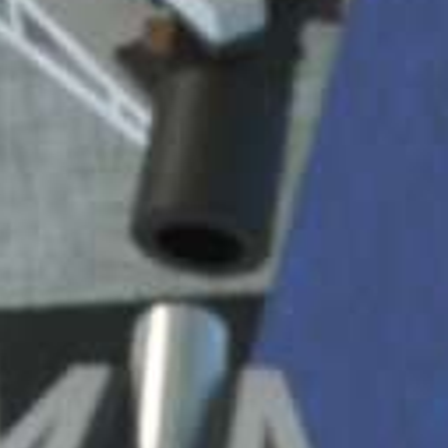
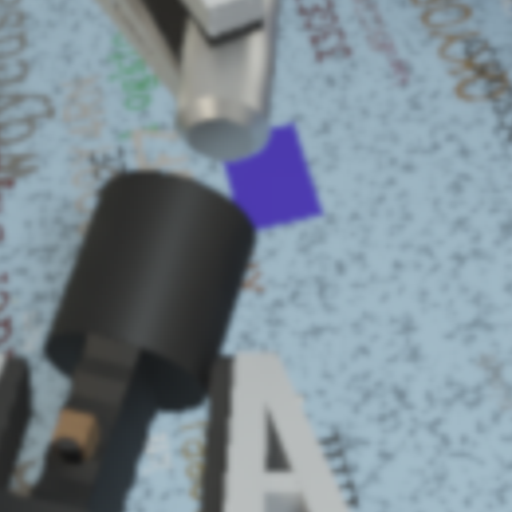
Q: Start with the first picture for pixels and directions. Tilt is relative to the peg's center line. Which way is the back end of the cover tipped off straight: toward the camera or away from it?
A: The back end is tipped toward the camera.

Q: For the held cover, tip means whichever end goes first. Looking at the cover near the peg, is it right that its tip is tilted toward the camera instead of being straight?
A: No

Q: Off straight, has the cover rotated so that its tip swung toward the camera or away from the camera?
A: Away from the camera

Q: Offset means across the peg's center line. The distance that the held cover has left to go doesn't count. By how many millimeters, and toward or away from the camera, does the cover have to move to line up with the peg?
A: 3.5 mm away from the camera.

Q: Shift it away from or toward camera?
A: Away

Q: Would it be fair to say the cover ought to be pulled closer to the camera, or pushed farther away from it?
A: pushed

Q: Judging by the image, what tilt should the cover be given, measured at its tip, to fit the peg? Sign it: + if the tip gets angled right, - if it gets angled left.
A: 5°

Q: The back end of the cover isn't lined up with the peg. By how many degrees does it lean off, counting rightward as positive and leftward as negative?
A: +5°

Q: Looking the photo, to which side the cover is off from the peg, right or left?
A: Right

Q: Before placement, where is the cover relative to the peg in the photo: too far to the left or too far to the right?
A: It's too far to the right.
